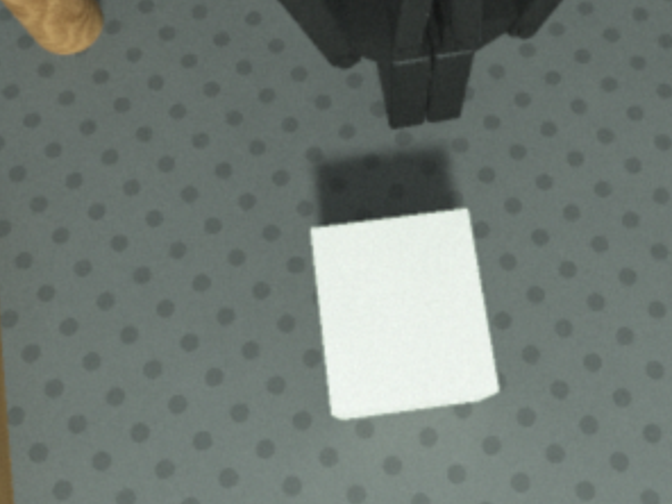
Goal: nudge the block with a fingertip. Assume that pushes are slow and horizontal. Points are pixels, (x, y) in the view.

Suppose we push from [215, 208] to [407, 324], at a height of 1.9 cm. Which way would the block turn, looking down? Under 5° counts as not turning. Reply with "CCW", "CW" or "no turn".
CW
